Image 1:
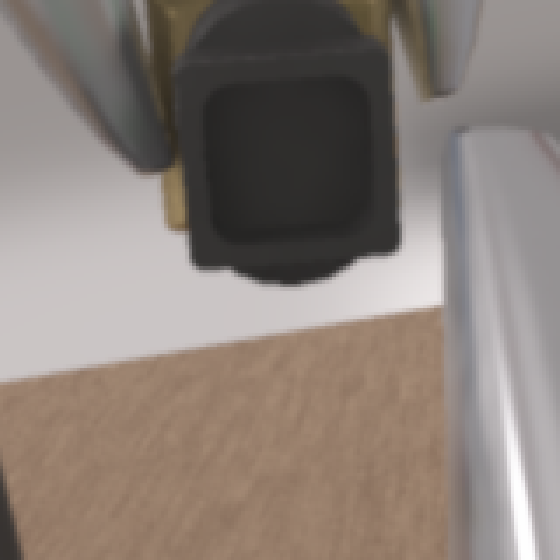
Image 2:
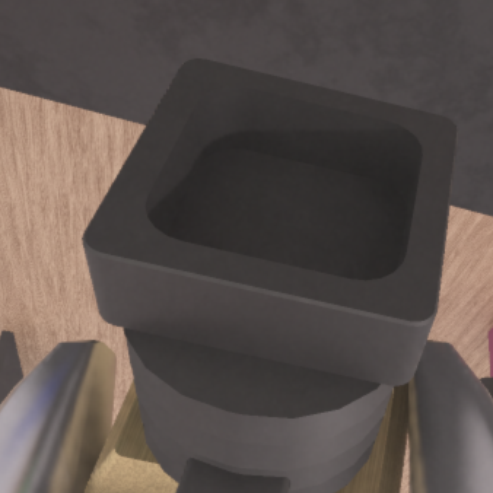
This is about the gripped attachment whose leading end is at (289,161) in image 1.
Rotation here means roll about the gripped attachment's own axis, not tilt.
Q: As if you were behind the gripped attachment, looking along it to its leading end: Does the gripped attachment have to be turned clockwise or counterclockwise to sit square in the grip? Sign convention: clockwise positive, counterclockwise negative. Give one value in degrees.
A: 8
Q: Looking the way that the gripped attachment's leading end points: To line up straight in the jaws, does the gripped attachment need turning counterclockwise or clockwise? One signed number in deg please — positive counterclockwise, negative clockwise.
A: -8
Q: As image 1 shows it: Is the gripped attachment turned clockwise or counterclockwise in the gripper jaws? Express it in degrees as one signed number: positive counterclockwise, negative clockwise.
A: -8
